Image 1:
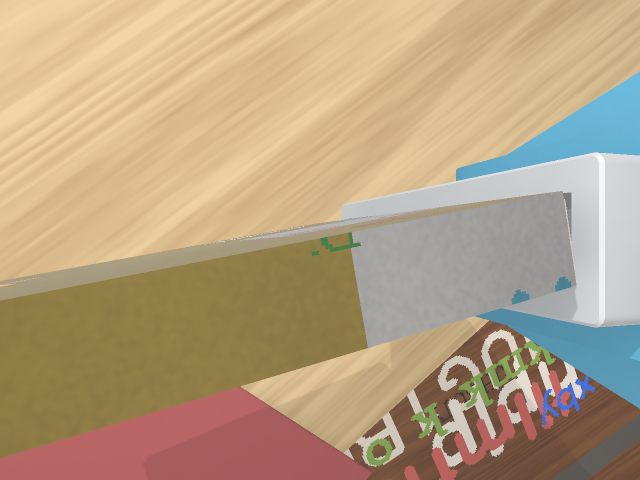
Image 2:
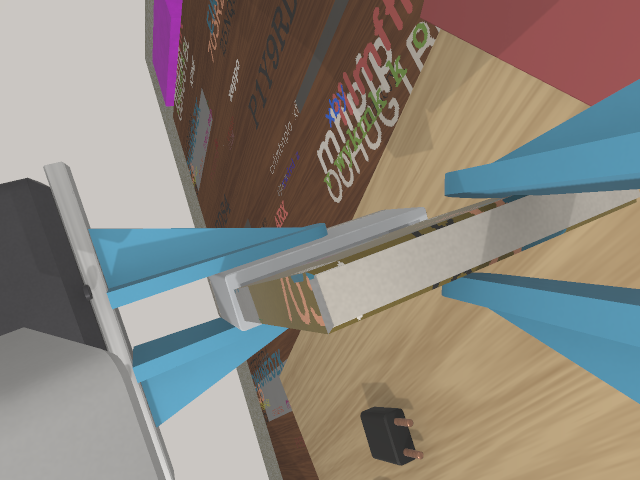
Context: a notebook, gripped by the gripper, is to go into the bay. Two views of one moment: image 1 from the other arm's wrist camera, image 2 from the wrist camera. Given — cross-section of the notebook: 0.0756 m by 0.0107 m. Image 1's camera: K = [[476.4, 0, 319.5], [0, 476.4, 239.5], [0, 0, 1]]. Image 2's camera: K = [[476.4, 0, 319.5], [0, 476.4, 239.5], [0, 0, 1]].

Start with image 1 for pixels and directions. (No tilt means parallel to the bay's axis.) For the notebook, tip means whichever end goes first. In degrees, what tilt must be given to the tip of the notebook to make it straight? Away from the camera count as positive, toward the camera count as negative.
-5°

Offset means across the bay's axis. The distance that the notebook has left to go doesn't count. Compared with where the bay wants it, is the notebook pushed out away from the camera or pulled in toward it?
Pulled in

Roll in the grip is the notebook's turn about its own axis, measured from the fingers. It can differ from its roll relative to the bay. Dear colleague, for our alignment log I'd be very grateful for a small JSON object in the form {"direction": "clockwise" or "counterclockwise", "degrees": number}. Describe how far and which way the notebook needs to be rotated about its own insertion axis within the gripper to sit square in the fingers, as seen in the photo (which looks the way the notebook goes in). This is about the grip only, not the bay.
{"direction": "clockwise", "degrees": 19}

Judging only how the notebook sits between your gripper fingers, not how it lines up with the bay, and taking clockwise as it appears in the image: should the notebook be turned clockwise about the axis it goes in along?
Yes

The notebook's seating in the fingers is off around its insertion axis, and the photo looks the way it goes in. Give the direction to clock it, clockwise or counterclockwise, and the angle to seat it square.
clockwise, 19°

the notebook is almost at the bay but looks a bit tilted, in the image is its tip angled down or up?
its tip is angled up.

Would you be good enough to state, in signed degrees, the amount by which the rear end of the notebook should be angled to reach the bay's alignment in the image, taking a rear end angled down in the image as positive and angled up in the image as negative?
-10°
